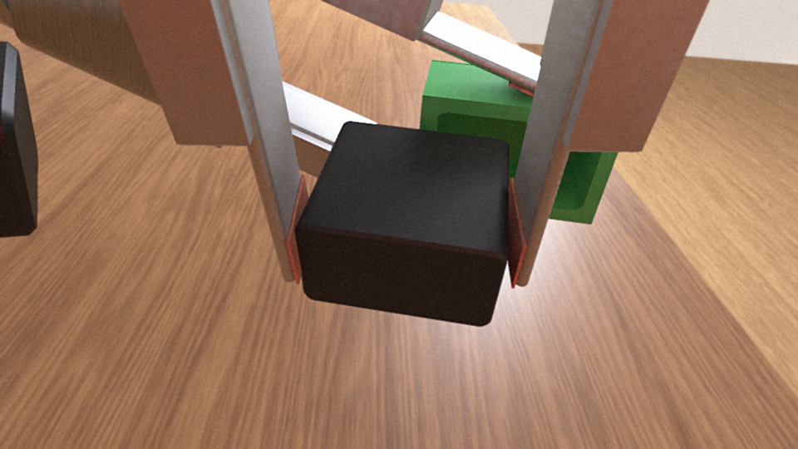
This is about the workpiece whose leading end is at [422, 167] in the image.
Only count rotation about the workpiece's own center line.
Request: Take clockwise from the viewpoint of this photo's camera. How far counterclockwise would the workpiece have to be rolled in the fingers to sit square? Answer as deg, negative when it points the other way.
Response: 2
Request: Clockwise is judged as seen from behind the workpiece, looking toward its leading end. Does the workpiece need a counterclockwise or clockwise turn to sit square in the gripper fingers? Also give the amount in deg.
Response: 2° counterclockwise
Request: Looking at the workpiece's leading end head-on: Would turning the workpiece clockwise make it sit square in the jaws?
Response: Yes
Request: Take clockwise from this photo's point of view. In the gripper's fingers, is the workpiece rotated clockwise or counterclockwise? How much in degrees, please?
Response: 2° clockwise
